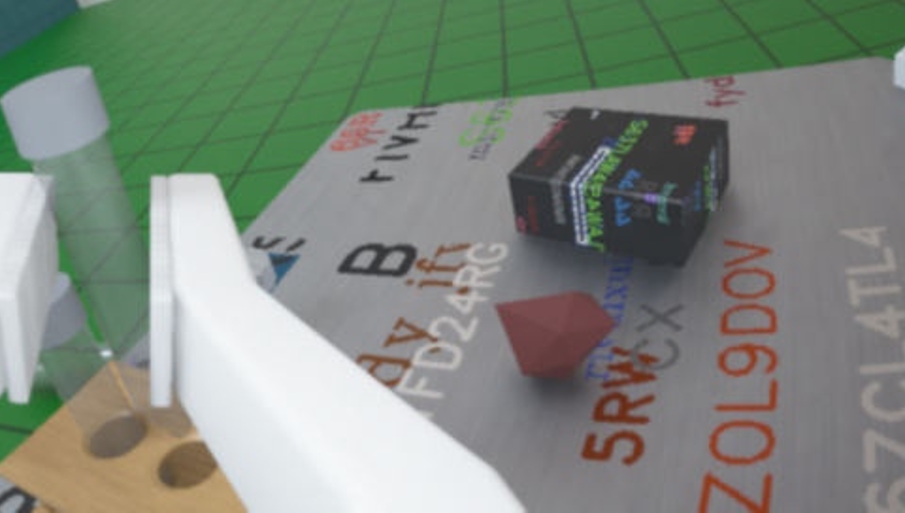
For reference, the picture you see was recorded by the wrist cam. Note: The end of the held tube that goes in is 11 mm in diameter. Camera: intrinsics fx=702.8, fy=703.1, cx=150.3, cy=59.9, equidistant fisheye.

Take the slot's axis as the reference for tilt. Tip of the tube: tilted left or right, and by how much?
Left by 3°
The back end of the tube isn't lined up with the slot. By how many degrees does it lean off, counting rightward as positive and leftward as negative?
+3°
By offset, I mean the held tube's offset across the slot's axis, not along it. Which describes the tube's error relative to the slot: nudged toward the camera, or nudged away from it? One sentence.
It's nudged toward the camera.
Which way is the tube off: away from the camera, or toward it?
toward
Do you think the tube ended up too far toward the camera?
Yes
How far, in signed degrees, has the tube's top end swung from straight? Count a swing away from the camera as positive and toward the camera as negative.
-2°
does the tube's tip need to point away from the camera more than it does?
no
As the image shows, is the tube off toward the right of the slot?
Yes
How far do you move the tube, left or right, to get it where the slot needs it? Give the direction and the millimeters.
1.5 mm left
